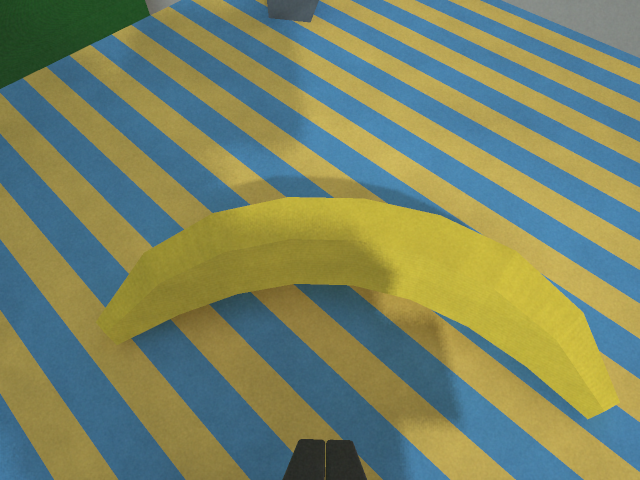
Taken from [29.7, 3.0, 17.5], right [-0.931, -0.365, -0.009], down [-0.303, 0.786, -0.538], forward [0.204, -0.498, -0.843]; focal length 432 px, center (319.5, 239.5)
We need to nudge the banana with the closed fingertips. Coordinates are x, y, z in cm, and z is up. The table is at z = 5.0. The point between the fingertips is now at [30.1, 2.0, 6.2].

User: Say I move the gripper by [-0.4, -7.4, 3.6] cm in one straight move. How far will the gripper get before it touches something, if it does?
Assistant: All the way
